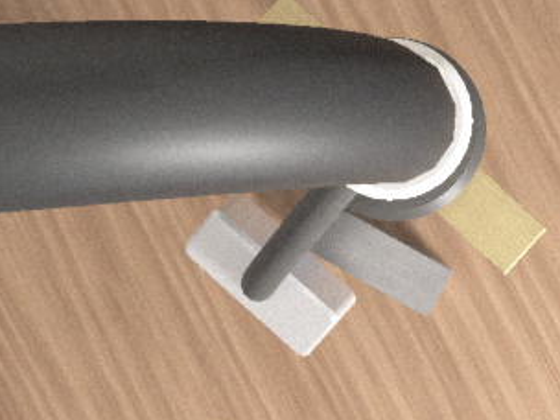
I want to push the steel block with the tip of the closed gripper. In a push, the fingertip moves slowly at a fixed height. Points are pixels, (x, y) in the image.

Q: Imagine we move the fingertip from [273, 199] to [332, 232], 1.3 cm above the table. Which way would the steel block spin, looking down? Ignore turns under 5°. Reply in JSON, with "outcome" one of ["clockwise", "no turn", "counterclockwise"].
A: {"outcome": "no turn"}

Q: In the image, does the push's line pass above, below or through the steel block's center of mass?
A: Through it

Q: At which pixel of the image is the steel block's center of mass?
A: [376, 257]

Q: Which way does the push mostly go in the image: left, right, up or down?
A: right
